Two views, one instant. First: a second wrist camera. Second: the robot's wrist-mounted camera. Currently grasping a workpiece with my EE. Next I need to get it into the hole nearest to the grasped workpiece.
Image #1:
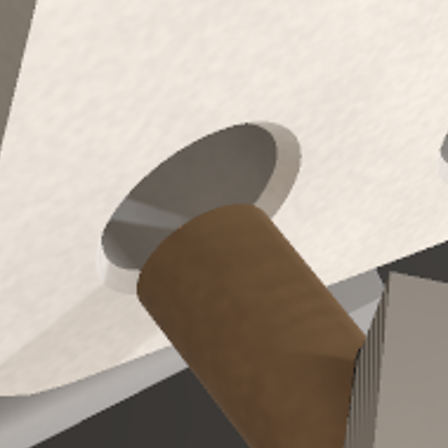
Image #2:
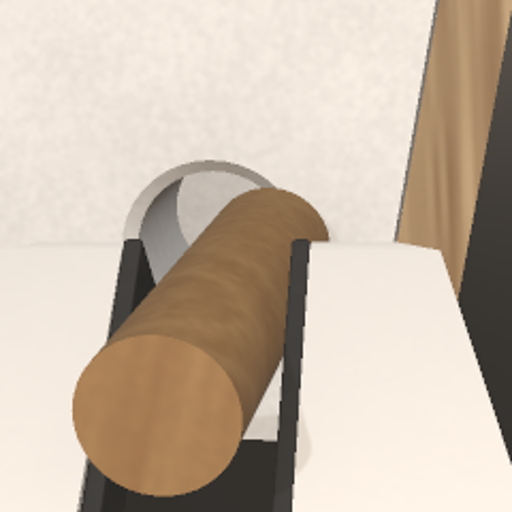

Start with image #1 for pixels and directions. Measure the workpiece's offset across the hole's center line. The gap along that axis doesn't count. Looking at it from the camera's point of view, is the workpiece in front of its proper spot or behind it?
behind
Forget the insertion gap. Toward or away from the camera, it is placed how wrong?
Too far away from the camera
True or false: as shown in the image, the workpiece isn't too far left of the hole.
False
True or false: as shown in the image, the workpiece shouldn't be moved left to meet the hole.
True
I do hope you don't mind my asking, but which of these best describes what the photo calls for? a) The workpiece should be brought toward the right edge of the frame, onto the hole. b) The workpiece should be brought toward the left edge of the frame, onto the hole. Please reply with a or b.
a
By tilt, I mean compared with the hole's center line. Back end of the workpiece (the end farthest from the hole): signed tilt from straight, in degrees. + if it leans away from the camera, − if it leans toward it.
-4°
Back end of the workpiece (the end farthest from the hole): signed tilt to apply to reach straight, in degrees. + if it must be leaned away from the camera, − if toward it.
4°
